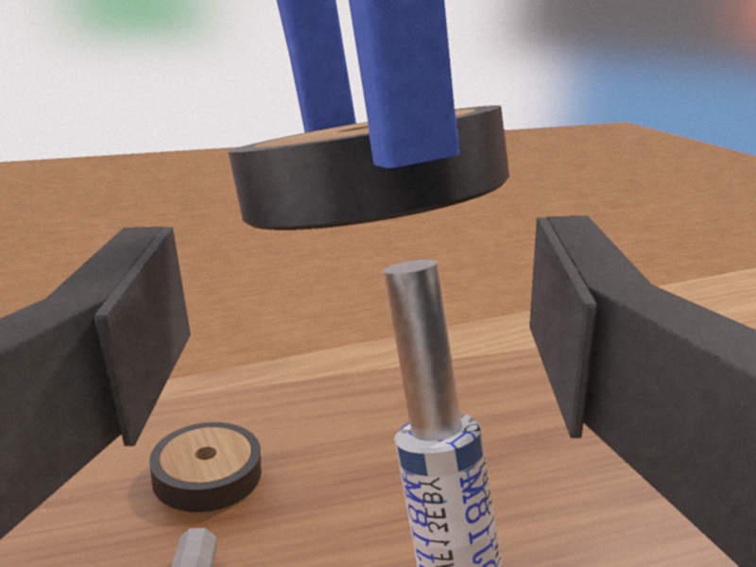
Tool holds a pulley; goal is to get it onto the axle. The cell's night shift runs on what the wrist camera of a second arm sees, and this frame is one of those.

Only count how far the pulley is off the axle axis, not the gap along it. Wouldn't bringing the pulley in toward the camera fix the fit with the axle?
Yes
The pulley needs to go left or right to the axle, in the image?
Right
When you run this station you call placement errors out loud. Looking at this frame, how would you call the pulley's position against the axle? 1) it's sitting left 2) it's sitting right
1
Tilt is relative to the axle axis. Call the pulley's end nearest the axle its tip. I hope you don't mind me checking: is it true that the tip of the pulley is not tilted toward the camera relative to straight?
Yes
